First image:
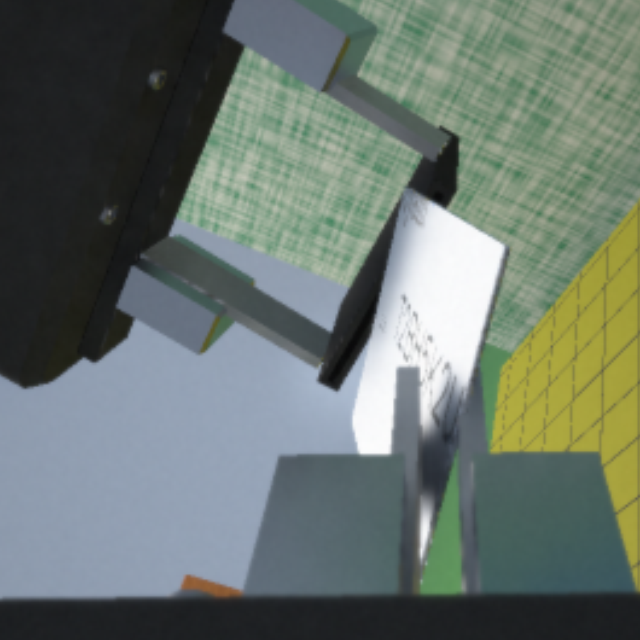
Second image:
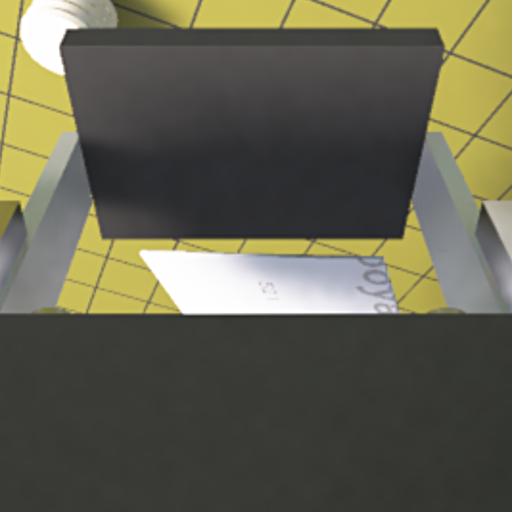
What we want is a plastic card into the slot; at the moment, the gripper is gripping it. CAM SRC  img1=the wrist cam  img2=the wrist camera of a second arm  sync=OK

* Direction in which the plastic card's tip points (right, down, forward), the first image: [-0.17, -0.33, 0.93]
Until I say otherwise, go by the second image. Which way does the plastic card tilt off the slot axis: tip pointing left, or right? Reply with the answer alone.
Left
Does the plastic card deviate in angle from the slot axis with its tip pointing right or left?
Left
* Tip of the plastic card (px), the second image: (252, 254)
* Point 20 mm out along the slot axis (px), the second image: (252, 292)
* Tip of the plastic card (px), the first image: (379, 308)
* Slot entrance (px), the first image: (381, 294)
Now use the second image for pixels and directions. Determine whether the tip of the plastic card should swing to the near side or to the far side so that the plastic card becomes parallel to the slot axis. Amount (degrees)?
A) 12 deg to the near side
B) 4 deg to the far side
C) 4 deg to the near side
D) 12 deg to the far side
B
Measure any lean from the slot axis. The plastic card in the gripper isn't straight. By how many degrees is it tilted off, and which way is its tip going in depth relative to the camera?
4°, tip toward the camera
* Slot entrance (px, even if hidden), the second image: (252, 230)
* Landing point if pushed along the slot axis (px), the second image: (252, 229)
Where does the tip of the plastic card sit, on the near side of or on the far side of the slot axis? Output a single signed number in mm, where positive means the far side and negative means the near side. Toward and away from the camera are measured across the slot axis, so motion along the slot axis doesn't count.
0.1
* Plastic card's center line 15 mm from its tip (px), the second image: (273, 292)
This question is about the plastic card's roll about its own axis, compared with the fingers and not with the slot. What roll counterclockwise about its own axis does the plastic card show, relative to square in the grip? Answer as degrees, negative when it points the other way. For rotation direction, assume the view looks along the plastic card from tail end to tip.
-15
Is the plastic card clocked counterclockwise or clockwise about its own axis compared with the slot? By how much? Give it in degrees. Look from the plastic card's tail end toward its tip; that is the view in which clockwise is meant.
15 deg counterclockwise
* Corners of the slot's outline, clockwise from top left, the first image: (435, 192), (443, 196), (334, 382), (327, 379)
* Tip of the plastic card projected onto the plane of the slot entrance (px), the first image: (382, 294)
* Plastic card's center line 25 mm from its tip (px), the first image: (392, 336)
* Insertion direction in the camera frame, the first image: [0.04, -0.54, 0.84]
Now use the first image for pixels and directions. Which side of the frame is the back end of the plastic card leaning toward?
Right
